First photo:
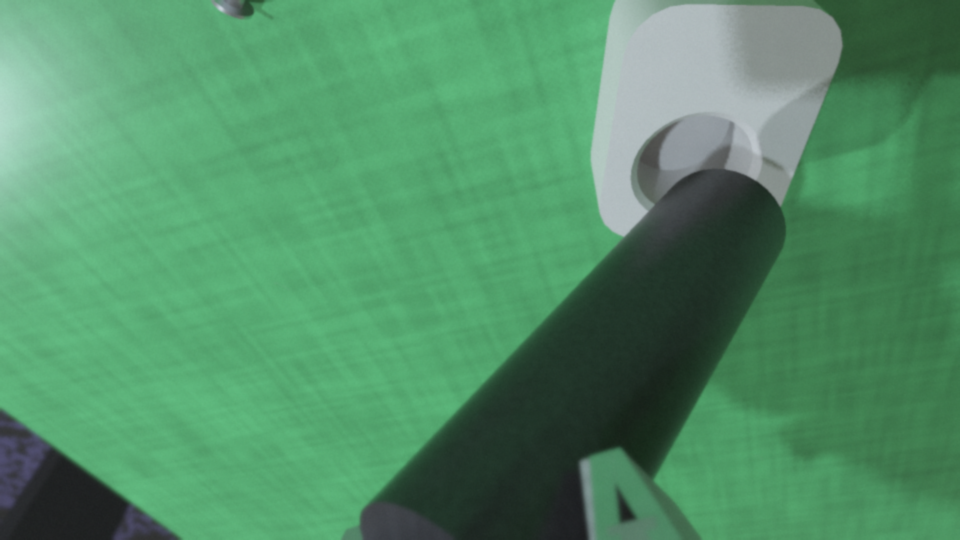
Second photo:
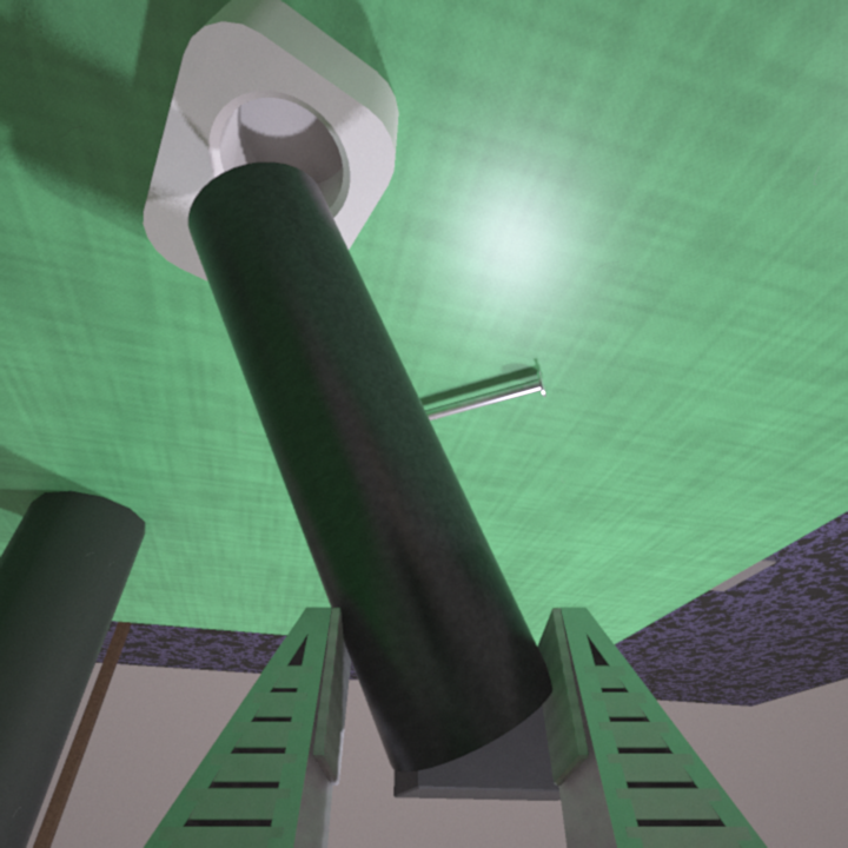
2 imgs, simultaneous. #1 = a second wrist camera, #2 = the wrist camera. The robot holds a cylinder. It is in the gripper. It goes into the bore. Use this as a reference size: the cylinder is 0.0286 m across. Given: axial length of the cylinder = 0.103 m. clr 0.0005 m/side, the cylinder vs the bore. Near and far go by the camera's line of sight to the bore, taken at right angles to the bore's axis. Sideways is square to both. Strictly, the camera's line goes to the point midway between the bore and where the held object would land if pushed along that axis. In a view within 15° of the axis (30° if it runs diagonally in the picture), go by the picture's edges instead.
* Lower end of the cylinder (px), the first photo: [719, 226]
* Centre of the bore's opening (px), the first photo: [695, 170]
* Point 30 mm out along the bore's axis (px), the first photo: [724, 241]
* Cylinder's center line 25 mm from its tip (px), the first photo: [680, 278]
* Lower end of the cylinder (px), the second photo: [259, 218]
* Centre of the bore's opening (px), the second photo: [281, 169]
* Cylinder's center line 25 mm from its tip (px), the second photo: [300, 315]
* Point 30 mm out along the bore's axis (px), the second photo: [254, 234]
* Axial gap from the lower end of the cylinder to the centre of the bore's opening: 24 mm
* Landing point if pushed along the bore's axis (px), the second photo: [279, 168]
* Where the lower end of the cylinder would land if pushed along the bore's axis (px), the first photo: [696, 170]

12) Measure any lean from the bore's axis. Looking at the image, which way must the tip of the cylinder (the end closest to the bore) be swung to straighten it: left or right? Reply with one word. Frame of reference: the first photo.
left

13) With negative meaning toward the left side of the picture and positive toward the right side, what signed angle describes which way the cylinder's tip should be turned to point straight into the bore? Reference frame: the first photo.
-26°

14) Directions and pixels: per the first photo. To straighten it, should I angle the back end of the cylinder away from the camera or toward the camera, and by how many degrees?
Away from the camera, 22 degrees

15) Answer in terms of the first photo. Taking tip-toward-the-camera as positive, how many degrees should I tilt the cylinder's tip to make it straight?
22 degrees

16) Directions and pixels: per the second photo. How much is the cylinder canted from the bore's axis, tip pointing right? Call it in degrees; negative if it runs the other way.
-33

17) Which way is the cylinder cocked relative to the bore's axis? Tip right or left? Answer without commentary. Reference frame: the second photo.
Left
